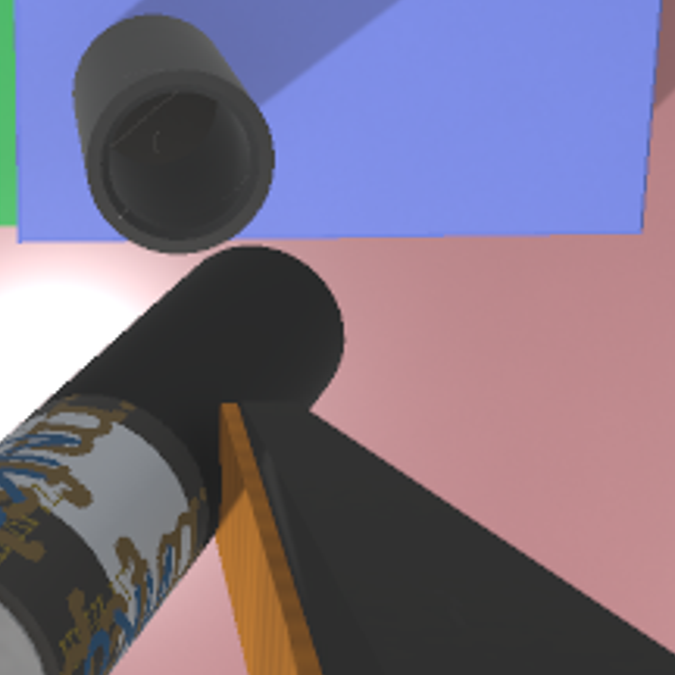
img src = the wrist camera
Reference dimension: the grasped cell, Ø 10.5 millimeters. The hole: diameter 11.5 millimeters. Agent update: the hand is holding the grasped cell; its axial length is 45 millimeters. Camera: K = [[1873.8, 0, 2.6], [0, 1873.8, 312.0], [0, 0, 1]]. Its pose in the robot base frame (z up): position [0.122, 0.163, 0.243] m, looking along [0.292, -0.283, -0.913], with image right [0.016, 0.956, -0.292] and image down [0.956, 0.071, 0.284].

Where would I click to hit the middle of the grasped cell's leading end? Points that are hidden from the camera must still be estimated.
[259, 328]
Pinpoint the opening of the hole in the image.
[180, 163]
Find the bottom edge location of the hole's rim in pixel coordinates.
[178, 232]
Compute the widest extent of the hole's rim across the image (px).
143
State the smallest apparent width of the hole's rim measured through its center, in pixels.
137
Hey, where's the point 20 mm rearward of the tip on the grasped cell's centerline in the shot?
[144, 452]
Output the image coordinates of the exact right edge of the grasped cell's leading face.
[342, 340]
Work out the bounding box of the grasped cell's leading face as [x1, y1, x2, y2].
[178, 246, 342, 408]
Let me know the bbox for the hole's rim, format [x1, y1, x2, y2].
[110, 93, 250, 231]
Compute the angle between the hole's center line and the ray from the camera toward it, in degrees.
14
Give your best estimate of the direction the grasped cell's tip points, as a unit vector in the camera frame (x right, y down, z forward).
[0.41, -0.30, 0.86]
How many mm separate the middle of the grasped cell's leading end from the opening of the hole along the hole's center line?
Can't tell exactly when looking along the axis: roughly 39 to 55 mm. A side view would settle it.
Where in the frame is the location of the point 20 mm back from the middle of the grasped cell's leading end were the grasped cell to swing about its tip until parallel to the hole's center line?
[312, 450]
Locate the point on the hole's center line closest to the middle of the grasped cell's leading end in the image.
[245, 319]
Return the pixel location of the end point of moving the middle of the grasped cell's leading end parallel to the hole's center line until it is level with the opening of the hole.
[190, 170]
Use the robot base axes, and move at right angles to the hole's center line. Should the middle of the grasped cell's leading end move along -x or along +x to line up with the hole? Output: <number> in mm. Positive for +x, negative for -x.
-0.6
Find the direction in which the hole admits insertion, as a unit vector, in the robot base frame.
[0.00, -0.29, -0.96]
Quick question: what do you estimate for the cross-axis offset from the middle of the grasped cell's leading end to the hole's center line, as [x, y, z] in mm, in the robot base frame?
[-0.6, -0.8, 0.2]
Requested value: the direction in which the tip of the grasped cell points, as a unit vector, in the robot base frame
[-0.03, 0.12, -0.99]
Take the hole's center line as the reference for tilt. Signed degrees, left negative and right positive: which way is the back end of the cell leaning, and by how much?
-24°
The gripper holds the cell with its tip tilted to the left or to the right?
The tip is tilted to the right.
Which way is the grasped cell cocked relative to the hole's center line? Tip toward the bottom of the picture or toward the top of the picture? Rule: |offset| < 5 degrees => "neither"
neither
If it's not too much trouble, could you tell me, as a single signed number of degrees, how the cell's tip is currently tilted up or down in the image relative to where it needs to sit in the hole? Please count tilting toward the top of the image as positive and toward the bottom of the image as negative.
+2°
